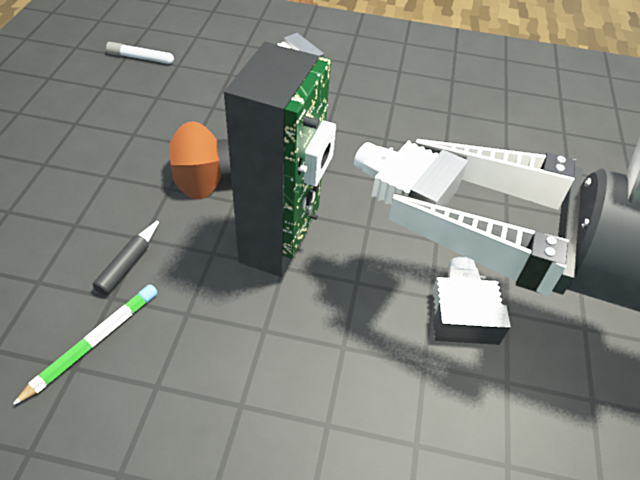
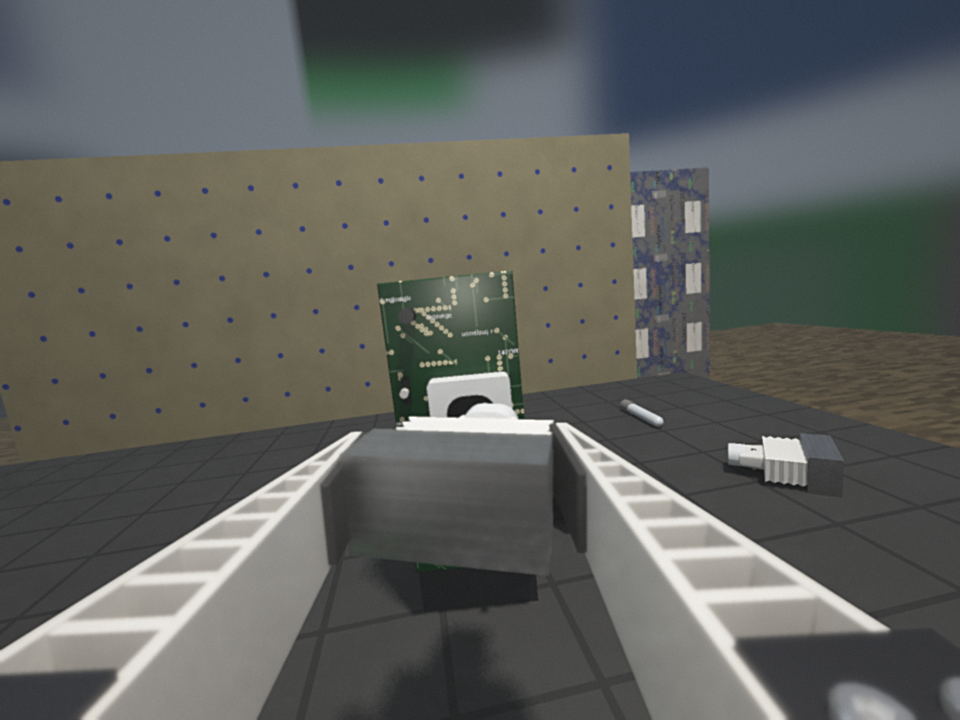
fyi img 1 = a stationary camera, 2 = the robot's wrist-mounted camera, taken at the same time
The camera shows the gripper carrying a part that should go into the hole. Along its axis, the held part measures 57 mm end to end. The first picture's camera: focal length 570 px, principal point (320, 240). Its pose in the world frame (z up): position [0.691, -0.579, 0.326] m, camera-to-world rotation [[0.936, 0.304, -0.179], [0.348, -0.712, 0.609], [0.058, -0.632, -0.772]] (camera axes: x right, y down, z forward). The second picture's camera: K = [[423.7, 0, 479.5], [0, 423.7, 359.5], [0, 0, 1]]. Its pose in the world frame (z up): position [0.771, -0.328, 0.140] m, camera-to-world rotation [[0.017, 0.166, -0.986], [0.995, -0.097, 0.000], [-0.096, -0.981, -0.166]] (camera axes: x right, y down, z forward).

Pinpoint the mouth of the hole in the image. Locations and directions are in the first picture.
(325, 155)

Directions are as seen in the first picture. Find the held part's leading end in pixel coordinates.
(361, 154)

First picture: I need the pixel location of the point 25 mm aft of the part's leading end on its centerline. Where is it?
(397, 171)

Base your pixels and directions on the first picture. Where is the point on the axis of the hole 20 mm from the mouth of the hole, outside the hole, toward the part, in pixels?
(357, 164)

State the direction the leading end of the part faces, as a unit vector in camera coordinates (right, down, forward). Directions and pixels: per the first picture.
[-0.83, -0.45, 0.31]

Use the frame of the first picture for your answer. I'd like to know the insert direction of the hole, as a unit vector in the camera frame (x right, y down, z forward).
[-0.94, -0.30, 0.18]

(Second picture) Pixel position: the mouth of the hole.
(471, 413)

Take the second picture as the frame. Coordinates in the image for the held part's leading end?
(492, 421)

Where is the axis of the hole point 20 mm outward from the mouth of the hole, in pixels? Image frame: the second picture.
(471, 430)

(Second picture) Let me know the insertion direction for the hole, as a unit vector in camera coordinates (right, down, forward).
[-0.02, -0.17, 0.99]

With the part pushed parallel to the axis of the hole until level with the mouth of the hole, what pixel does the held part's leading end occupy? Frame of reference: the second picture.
(490, 405)

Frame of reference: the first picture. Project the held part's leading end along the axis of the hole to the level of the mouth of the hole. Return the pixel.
(330, 145)

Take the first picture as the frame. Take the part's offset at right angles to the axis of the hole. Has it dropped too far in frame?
No

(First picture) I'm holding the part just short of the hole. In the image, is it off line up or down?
up

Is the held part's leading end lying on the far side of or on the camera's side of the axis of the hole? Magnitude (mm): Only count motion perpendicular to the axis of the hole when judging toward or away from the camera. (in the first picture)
3.9 mm to the far side

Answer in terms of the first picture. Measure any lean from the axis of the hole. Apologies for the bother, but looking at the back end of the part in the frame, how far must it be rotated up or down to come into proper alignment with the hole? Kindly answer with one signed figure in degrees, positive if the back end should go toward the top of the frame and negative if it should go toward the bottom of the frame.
+9°

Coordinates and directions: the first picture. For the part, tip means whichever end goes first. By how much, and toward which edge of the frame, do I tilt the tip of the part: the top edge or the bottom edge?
9° toward the bottom edge

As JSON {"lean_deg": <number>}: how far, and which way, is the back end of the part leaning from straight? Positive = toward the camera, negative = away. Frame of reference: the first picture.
{"lean_deg": 10}
